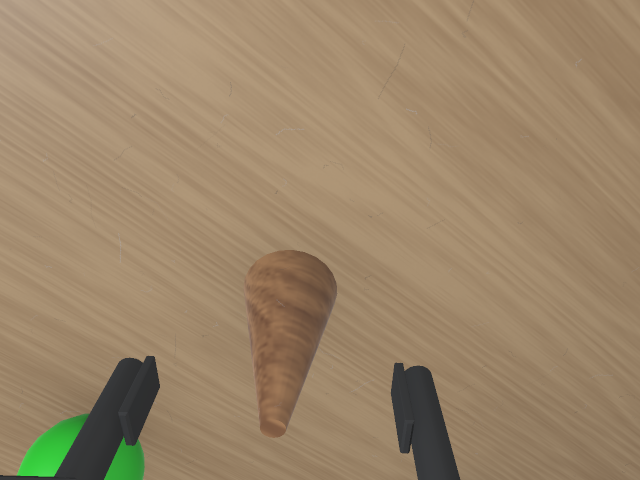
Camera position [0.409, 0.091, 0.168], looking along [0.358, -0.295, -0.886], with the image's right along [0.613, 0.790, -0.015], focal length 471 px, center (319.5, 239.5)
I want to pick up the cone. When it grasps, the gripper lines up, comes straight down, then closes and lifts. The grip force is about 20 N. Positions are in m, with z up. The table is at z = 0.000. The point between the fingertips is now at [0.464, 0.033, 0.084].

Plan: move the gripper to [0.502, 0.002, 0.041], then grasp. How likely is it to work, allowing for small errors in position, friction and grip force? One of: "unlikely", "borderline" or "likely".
unlikely

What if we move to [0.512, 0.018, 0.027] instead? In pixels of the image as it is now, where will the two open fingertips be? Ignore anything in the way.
[270, 357] and [412, 361]

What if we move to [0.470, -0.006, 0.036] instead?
[137, 333] and [292, 337]

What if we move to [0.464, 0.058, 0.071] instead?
[245, 286] and [471, 292]
